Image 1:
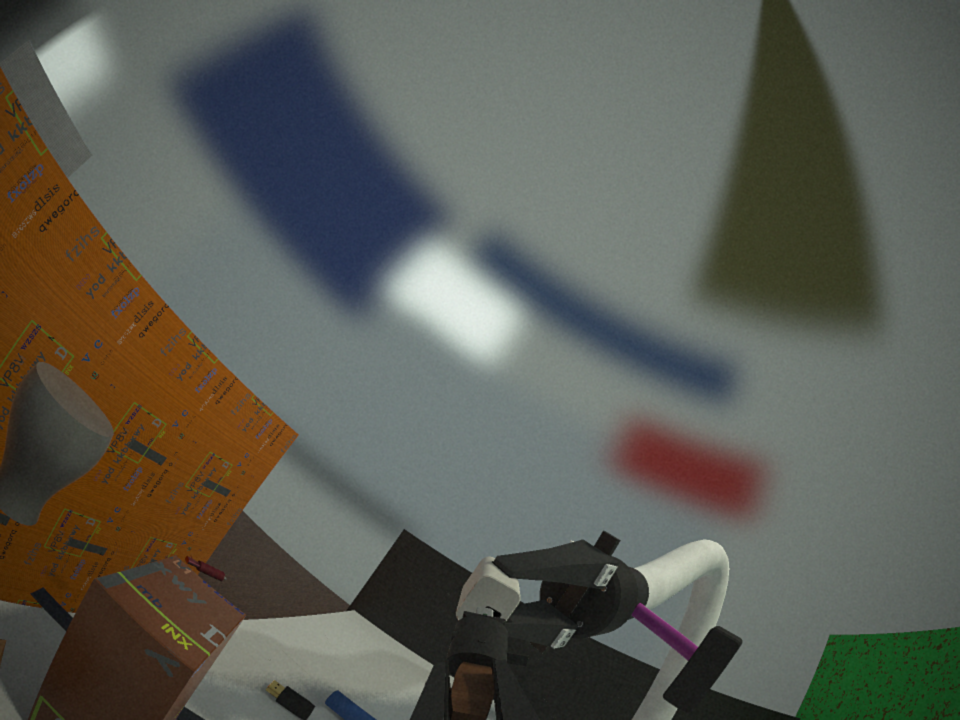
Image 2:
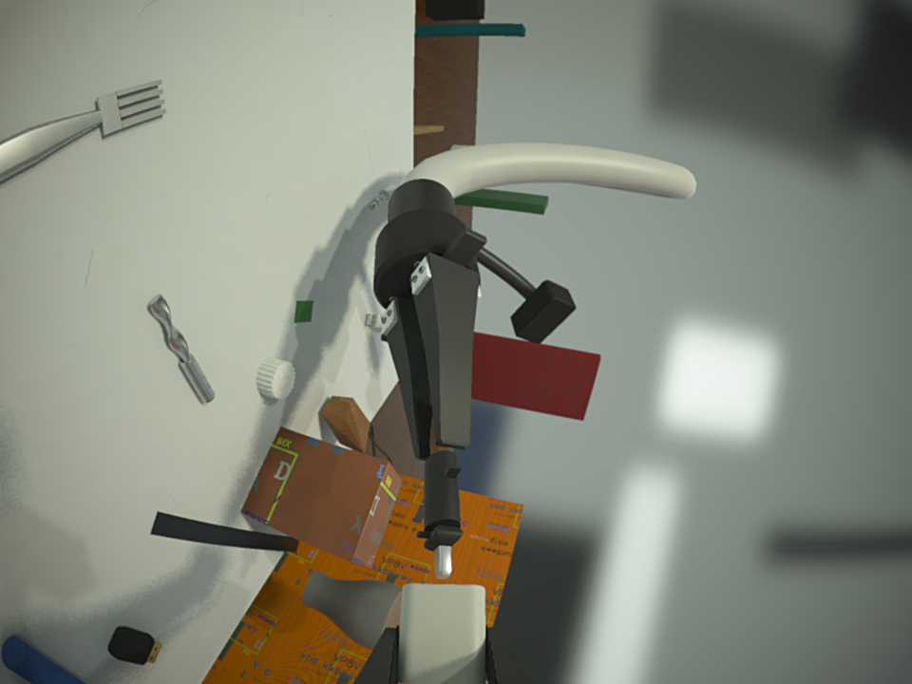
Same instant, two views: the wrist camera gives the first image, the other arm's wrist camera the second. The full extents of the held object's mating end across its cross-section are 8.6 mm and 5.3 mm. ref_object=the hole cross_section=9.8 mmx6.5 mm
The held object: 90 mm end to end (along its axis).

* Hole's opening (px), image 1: (491, 614)
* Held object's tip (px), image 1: (484, 610)
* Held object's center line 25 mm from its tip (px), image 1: (481, 632)
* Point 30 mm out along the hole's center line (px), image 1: (490, 637)
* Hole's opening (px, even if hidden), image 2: (437, 588)
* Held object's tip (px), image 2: (443, 577)
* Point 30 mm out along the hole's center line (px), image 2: (439, 522)
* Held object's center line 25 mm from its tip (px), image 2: (441, 523)
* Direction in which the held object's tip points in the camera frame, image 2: [0.04, 0.67, -0.74]
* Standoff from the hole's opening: 7 mm
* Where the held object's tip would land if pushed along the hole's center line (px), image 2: (442, 591)
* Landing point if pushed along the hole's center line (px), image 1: (484, 606)
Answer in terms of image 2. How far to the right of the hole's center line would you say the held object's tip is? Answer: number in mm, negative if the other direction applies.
2
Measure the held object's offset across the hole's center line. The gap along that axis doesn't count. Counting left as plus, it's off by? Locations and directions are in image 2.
-2 mm
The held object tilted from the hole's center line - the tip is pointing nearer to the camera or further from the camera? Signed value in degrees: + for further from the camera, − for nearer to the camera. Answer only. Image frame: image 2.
0.2
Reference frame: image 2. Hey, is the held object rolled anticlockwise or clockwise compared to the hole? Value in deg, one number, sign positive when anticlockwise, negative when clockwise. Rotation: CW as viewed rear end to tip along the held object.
19.8
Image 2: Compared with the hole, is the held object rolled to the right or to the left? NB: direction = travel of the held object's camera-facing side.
Right
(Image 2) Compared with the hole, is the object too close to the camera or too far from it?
Too far
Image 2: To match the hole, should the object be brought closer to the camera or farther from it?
Closer
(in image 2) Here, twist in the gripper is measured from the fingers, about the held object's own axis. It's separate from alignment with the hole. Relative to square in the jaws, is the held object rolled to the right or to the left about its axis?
Left
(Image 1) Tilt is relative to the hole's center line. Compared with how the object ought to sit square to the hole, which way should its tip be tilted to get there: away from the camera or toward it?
Away from the camera
